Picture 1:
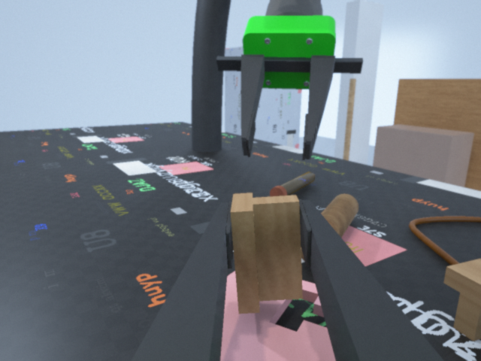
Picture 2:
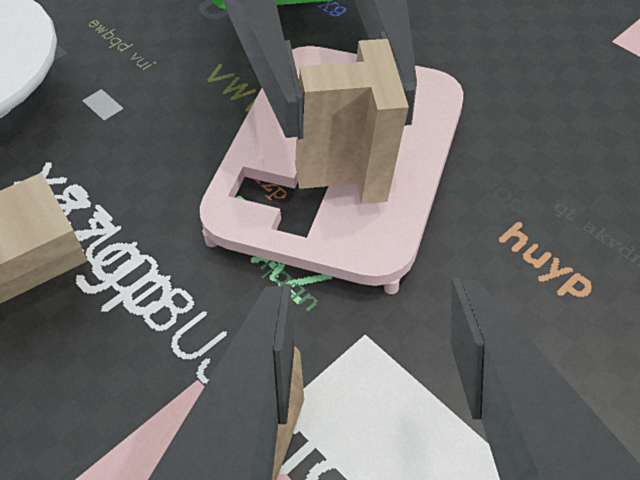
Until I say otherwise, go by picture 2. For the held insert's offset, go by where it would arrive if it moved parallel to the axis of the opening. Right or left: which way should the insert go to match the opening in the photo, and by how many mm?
Left, 21.7 mm
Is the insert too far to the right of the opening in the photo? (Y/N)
Y
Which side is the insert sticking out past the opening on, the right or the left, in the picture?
right
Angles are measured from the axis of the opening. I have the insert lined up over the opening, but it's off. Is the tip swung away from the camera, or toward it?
Away from the camera.
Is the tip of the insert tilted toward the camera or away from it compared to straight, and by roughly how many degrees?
Away from the camera, 2.2°
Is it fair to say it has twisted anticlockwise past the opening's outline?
Yes
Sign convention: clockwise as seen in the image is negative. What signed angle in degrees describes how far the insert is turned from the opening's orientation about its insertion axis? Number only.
27.7
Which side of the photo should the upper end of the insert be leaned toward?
The left.
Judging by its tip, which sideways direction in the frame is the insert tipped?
Left
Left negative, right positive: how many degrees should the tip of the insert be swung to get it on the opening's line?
5.0°
